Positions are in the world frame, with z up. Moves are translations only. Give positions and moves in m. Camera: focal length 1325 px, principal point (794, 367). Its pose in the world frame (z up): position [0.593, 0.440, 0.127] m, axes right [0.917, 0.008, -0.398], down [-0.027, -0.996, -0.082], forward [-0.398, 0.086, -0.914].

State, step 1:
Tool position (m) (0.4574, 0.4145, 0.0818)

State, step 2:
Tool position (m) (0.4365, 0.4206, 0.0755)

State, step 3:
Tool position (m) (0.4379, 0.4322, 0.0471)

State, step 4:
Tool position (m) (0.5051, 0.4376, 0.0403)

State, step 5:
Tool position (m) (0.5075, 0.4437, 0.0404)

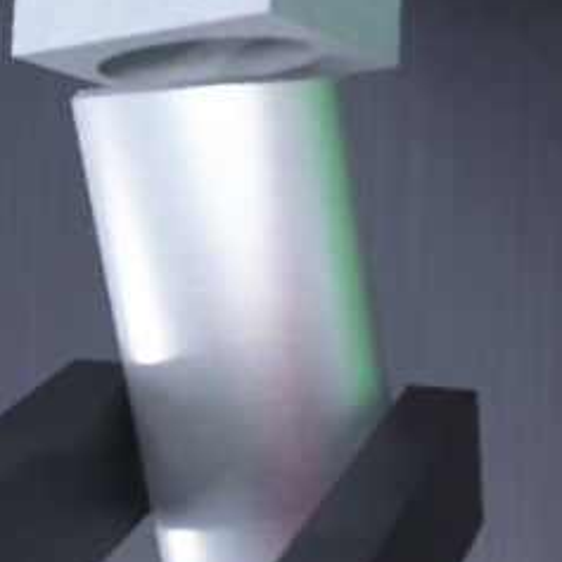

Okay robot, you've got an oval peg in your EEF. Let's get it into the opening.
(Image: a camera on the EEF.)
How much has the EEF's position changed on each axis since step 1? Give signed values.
(0.0501, 0.0292, -0.0414)
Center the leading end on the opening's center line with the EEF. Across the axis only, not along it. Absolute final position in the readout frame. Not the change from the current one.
(0.5075, 0.4437, 0.0405)
